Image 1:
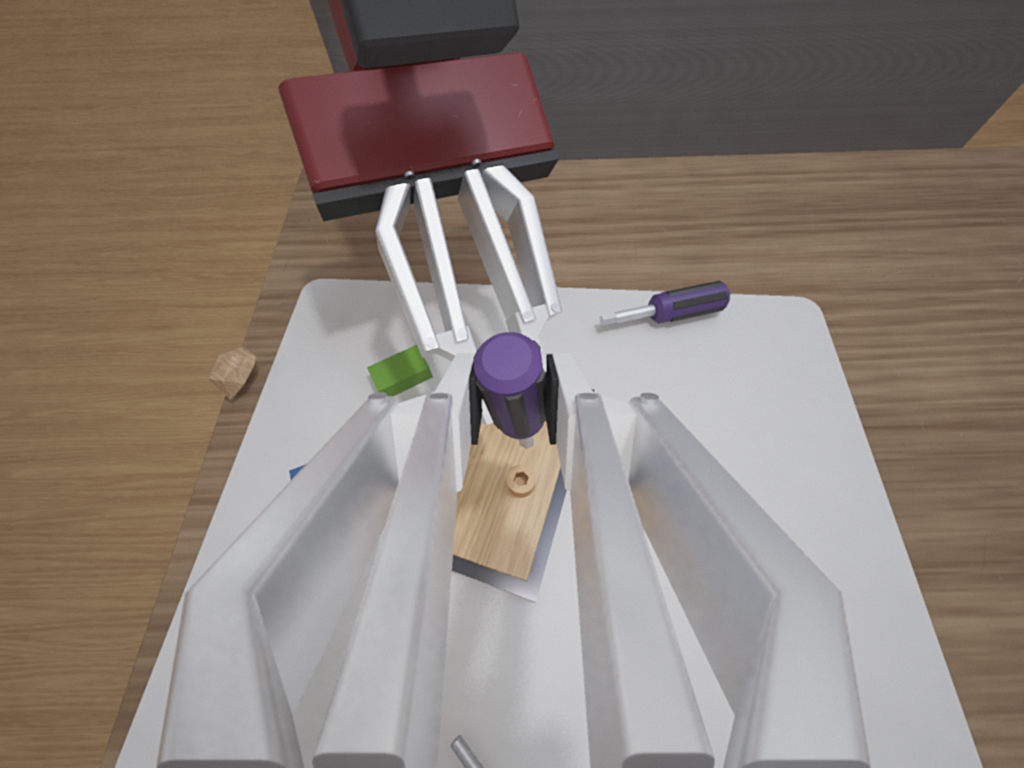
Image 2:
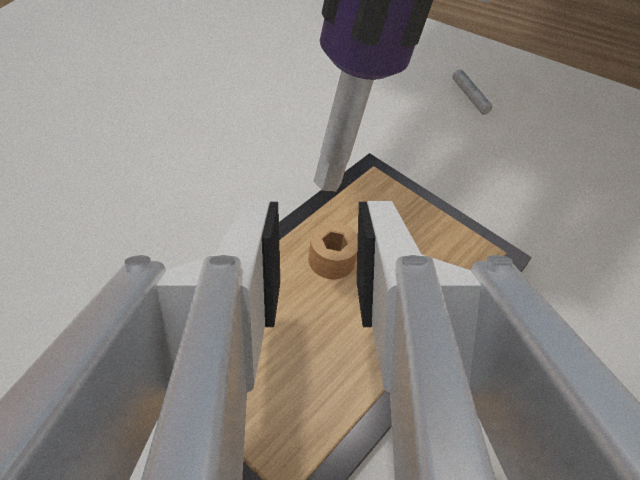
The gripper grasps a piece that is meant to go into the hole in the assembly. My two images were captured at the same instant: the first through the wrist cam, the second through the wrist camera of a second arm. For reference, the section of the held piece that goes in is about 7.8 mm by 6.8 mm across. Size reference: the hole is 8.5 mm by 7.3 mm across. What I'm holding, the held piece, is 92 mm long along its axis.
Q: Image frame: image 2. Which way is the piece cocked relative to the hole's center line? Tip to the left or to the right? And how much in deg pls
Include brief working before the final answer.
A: Tip at (327,183)
30 mm back along its center line: (353,89)
If it were straight, that would be at (340,92)
The difference has a component of 12.6 px to the right
At about 4.26 px/mm, that's 12.6 / 4.26 = 3.0 mm
Its top leans asin(3.0 / 30) = 6° that way, so its tip points to the left
Answer: left, 6°
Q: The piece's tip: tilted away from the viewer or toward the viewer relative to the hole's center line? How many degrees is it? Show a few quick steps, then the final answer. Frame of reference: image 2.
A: If it were straight, the piece would be seen about 45° from end-on
It's seen about 49° from end-on
Its top leans 49 - 45 = 4° away from the viewer, so its tip points toward the viewer
Answer: toward, 4°
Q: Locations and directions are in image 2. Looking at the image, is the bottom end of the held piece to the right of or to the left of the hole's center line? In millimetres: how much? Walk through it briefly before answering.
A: Tip at (327,183), hole at (335,240)
Gap along the axis ≈ 32.6 mm
Pushed straight in, it lands at (316,256)
Its miss has a component of 16.1 px to the left
Scale that way ≈ 3.13 px/mm
Offset = 16.1 / 3.13 = 5.1 mm
Answer: left, 5.1 mm
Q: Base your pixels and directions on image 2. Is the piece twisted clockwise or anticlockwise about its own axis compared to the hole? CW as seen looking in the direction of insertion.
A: anticlockwise
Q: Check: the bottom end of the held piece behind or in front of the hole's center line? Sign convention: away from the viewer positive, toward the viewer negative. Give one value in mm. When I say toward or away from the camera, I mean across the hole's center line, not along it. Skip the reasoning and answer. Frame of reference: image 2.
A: -7.6
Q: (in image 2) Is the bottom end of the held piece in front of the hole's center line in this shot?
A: yes
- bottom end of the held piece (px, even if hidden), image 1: (526,441)
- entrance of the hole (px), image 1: (521,478)
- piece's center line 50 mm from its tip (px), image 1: (518,406)
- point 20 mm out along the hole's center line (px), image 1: (520,467)
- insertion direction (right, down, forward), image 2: [-0.09, 0.62, 0.78]
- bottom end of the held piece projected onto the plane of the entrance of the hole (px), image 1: (526,463)
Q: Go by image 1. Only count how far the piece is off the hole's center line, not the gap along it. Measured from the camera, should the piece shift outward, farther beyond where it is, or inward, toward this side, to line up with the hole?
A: Inward
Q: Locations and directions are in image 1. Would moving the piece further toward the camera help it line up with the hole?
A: Yes
